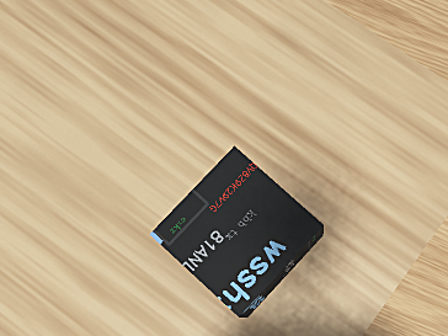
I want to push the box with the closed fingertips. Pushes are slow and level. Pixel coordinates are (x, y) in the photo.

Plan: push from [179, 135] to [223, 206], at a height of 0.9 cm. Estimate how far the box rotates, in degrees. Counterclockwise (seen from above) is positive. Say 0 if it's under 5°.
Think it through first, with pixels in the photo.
In the photo, it goes mostly down.
The center of mass is at [241, 234].
The push's line passes through the center of mass.
Pushing down, through the center of mass, slides it with almost no turn.
Answer: 0
